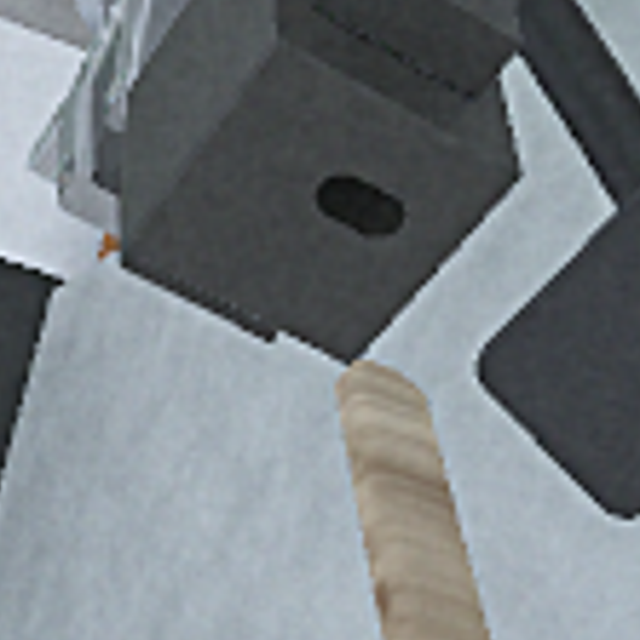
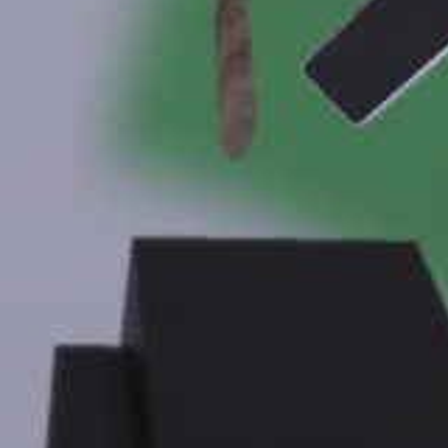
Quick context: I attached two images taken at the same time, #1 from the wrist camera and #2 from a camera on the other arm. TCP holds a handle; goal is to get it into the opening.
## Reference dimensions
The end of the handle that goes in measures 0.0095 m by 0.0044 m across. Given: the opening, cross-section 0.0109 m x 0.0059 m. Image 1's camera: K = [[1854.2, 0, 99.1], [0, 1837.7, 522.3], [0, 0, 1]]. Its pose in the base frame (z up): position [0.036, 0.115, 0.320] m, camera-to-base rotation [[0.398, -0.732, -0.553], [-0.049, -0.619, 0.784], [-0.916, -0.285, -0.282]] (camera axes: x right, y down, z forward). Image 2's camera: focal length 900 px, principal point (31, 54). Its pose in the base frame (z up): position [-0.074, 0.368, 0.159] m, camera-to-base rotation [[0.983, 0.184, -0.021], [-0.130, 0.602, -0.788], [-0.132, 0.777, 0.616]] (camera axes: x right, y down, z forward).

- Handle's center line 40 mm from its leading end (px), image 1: (433, 623)
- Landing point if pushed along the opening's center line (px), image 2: (283, 311)
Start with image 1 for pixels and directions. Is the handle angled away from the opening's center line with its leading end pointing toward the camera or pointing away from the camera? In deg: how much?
Away, 8°
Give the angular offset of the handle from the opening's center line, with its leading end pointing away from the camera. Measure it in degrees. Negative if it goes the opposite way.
8
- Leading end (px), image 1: (376, 375)
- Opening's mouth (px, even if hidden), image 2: (285, 309)
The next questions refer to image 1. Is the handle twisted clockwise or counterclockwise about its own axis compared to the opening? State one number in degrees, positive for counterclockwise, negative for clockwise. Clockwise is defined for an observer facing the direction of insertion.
8
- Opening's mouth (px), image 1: (360, 206)
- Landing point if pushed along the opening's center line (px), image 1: (357, 206)
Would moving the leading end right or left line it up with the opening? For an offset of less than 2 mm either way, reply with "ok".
ok
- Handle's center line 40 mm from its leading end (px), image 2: (230, 11)
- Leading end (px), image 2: (239, 145)
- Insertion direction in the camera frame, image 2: [-0.01, 0.58, -0.81]
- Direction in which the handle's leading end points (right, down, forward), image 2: [-0.15, 0.54, -0.83]
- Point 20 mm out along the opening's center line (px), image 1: (372, 314)
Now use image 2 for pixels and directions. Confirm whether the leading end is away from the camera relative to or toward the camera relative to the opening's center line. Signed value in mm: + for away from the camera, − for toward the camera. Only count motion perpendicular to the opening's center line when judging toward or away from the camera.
0
